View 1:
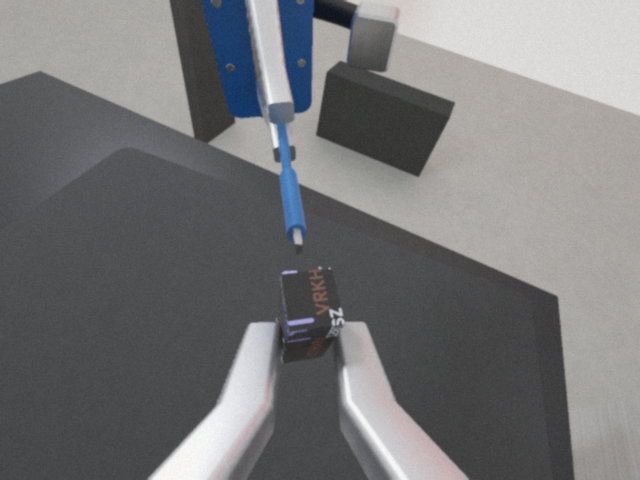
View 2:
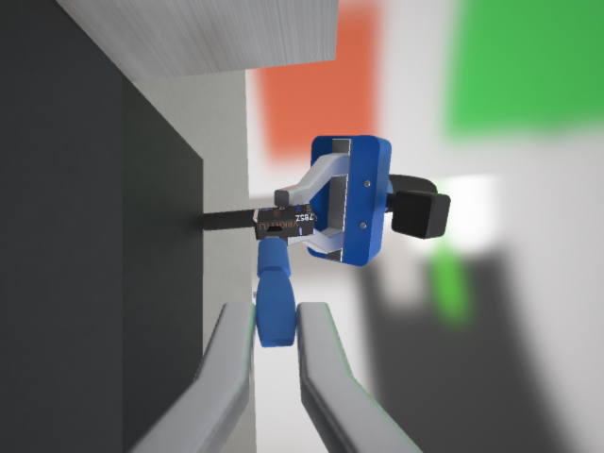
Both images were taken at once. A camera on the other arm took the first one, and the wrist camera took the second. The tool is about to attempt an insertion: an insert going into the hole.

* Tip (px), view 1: (299, 249)
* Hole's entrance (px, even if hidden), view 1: (298, 299)
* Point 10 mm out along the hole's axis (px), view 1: (293, 271)
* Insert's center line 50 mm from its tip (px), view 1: (283, 146)
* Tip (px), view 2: (272, 238)
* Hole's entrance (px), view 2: (274, 228)
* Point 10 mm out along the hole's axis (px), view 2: (274, 236)
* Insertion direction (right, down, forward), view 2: [-0.07, -0.42, 0.91]
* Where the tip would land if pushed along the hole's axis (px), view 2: (273, 223)
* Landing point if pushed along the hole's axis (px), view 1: (308, 298)
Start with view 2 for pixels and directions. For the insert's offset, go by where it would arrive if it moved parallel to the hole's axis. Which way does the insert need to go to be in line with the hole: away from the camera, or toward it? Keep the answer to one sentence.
It needs to go away from the camera.
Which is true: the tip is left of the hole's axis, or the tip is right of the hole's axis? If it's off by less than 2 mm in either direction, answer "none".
none
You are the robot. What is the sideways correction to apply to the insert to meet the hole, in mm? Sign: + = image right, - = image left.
+0.9 mm
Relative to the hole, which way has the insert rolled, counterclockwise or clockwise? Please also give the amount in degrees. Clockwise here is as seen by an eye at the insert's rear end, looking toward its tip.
Clockwise, 7°
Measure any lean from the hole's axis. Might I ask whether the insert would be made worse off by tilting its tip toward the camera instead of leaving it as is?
No
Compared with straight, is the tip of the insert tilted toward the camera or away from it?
The tip is tilted 2° away from the camera.
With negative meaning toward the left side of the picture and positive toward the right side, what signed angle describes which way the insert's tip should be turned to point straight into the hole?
+3°
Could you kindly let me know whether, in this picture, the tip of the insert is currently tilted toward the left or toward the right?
The tip is tilted toward the left.
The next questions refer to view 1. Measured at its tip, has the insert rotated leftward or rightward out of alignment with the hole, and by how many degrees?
Leftward, 2°
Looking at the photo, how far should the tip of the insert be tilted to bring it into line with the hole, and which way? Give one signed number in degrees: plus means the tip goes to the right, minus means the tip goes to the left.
2°
